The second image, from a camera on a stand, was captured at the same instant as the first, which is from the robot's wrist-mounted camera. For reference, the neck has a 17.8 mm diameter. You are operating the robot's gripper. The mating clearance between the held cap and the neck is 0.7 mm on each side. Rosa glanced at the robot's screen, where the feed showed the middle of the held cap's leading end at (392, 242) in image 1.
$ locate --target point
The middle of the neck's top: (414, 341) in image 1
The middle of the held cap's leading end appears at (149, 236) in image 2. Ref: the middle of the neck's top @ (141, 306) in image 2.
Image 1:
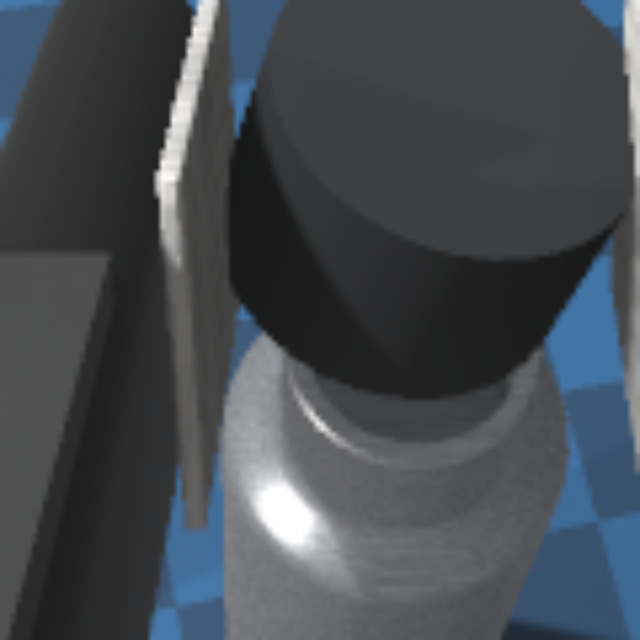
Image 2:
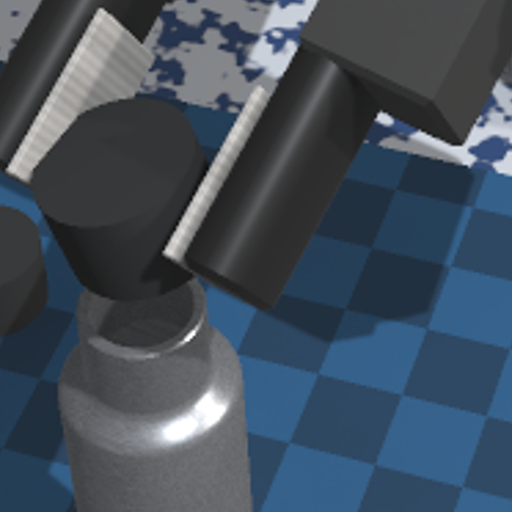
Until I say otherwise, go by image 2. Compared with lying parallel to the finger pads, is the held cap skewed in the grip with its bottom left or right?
Right
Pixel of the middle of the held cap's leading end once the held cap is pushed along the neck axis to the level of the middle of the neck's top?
(158, 311)
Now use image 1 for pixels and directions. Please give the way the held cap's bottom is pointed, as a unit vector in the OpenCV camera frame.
[-0.28, 0.58, 0.77]
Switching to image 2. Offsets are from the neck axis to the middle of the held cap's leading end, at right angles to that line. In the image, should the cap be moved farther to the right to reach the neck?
No
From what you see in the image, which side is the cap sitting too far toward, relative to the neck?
The right
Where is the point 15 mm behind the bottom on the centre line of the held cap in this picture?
(113, 161)
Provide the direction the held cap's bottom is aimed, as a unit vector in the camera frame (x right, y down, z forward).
[0.22, 0.70, 0.68]
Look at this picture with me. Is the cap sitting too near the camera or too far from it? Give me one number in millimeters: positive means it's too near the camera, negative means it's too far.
+1.4 mm
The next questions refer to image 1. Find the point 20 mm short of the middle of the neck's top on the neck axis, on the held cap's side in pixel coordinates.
(441, 204)
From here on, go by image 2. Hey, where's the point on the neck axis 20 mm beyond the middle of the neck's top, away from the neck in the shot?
(129, 207)
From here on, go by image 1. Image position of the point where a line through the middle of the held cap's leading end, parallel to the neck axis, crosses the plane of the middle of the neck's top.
(376, 345)
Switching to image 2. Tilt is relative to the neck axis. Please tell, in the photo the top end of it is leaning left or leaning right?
left
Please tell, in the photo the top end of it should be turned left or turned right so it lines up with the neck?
right
